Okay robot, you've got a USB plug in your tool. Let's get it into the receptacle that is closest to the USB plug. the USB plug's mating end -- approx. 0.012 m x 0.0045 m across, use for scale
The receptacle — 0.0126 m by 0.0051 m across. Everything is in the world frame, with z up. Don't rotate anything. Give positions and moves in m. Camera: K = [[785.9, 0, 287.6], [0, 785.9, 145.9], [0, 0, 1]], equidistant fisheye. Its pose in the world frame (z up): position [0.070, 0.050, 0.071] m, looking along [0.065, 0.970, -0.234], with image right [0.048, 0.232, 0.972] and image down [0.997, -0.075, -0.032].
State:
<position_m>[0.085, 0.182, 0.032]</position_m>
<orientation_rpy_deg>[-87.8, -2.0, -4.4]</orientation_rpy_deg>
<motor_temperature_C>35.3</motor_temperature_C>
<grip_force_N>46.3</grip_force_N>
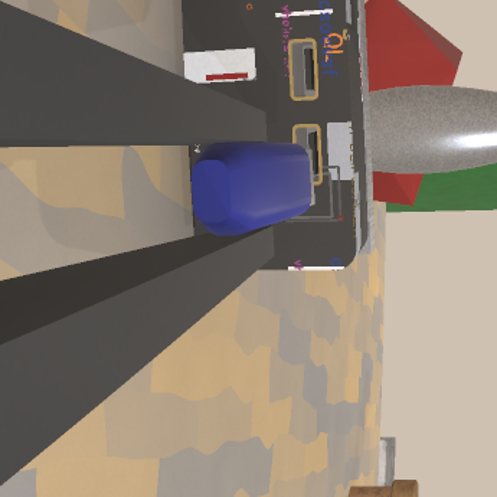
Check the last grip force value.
46.3 N
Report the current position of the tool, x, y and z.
[0.085, 0.182, 0.032]
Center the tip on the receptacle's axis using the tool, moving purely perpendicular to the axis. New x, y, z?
[0.081, 0.182, 0.030]
